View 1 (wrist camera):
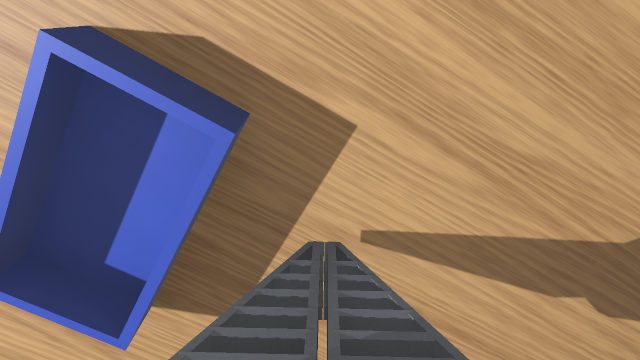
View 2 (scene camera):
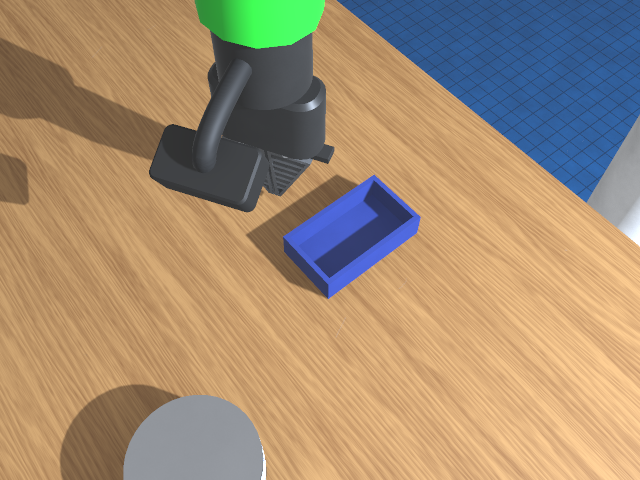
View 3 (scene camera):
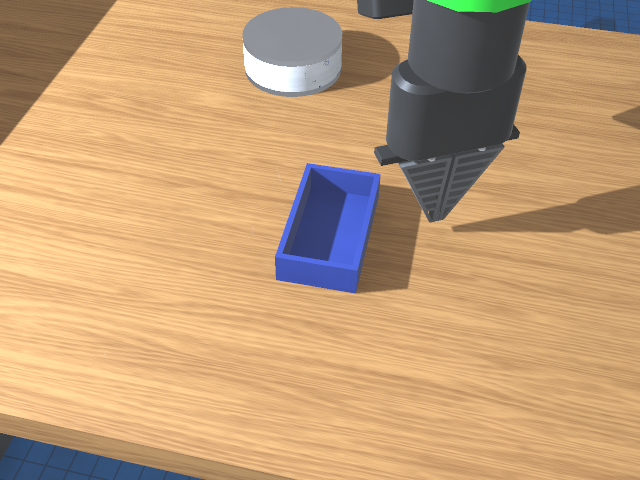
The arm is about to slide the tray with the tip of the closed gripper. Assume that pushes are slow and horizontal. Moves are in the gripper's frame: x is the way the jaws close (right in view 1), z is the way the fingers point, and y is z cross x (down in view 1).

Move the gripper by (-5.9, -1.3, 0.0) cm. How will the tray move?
It slides along with almost no turn.
